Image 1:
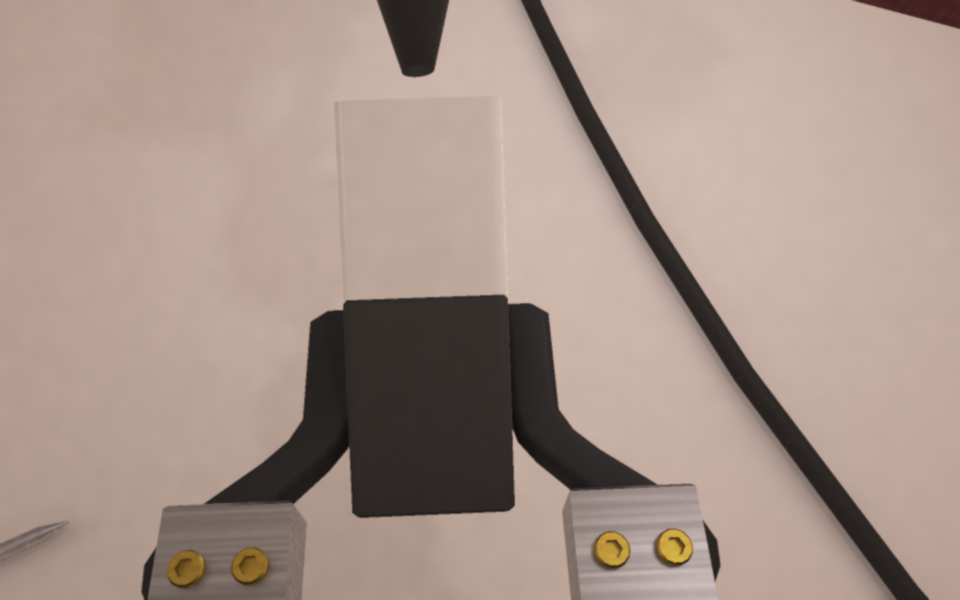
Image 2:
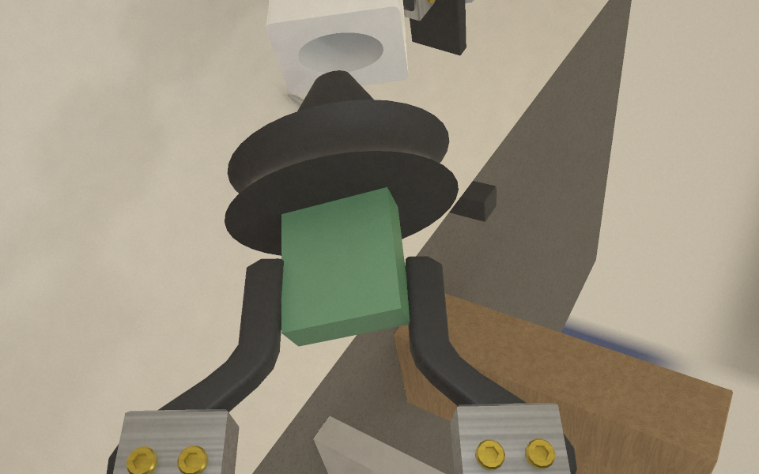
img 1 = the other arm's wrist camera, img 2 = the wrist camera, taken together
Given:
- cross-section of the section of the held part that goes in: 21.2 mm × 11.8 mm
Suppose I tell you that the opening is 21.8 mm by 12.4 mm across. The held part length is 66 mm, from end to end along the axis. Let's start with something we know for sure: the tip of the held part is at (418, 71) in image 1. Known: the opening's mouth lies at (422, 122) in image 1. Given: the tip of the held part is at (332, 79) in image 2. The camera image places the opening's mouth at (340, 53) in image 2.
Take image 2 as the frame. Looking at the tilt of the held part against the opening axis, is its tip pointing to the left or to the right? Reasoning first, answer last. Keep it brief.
Tip at (332, 79)
50 mm back along its center line: (342, 256)
If it were straight, that would be at (327, 255)
The difference has a component of 15.2 px to the right
At about 4.99 px/mm, that's 15.2 / 4.99 = 3.0 mm
Its back end leans asin(3.0 / 50) = 3° that way, so its tip points to the left
Final answer: left
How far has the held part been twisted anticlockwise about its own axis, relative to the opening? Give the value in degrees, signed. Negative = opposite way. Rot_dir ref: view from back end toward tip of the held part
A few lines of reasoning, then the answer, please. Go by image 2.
Across its tip, its midline runs from (314, 84) to (349, 74)
Matched to the opening, that would run from (314, 82) to (350, 76)
So it's rolled about 9° anticlockwise
Final answer: 9
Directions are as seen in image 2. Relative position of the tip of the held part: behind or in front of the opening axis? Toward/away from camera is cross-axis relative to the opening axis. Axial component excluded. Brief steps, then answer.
Image 2: tip at (332, 79), opening at (340, 53)
Image 1: tip at (418, 71), opening at (422, 122)
Let g be the gap along the axis, d the offset away from image 2's camera, and s the offset to the right in image 2
s ≈ -1.9 mm
In image 2 it looks 6.2 mm out along the axis: 0.65 g + 0.76 d + 0.01 s = 6.2
In image 1 it looks 7.9 mm out along the axis: 0.98 g - 0.05 d + 0.19 s = 7.9
Solving: g = 8.5 mm, d = 0.9 mm
Final answer: behind
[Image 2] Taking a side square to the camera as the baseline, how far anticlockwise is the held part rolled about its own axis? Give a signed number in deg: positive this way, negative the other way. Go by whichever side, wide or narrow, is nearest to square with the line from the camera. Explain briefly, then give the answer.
Across its tip, its midline runs from (314, 84) to (349, 74)
Square to the camera, that would run from (313, 80) to (350, 78)
So it's rolled about 19° anticlockwise
Final answer: 19
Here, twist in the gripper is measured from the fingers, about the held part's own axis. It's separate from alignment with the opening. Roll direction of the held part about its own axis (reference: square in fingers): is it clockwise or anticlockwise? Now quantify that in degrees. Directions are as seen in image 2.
anticlockwise, 18°
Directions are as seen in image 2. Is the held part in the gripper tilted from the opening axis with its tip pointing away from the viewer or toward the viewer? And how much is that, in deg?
0°
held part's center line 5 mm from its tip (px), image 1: (416, 38)
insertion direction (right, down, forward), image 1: [0.04, 1.00, 0.05]
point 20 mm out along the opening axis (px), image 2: (339, 112)
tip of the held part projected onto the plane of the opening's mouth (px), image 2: (332, 56)
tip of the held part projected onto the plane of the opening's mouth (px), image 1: (420, 124)
